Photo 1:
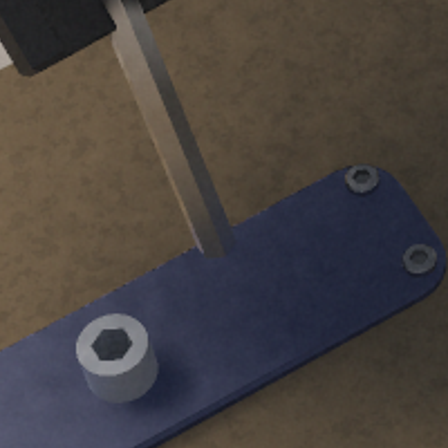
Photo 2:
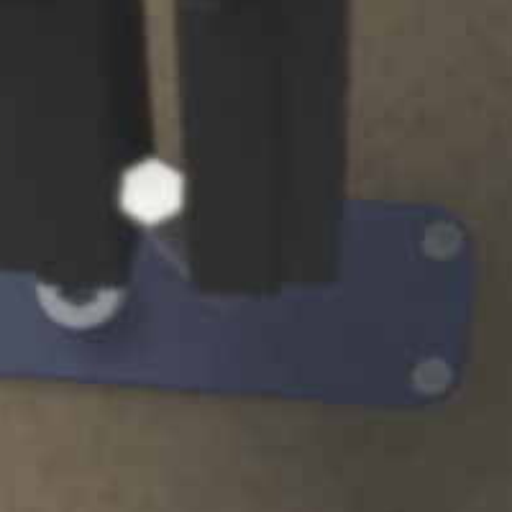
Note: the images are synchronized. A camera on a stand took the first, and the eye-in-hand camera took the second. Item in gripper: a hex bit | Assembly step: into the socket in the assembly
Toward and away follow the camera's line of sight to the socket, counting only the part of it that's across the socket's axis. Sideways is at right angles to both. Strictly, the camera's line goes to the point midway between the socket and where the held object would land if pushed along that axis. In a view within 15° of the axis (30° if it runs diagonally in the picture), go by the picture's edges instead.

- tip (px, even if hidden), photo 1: (217, 245)
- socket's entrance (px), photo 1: (112, 344)
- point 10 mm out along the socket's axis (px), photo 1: (100, 313)
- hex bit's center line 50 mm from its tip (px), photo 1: (137, 51)
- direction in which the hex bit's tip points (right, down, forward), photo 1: [0.12, 0.63, 0.76]
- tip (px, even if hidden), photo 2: (227, 287)
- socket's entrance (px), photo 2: (78, 285)
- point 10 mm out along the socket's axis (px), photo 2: (65, 286)
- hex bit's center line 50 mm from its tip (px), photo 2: (182, 230)
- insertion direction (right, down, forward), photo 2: [0.04, -0.05, 1.00]
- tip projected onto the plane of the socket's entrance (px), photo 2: (232, 287)
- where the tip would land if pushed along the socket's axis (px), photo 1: (226, 273)
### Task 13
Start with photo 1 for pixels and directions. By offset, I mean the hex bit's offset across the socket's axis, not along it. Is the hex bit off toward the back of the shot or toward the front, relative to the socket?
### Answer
Toward the back
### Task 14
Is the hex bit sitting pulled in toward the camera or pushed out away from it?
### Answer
Pushed out away from the camera, 6 mm.
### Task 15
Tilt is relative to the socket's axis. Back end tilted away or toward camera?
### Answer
away
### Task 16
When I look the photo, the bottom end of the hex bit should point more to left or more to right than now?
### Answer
left
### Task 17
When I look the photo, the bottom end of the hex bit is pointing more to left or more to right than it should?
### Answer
right
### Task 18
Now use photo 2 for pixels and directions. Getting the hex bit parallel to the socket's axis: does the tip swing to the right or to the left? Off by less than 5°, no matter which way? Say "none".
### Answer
none
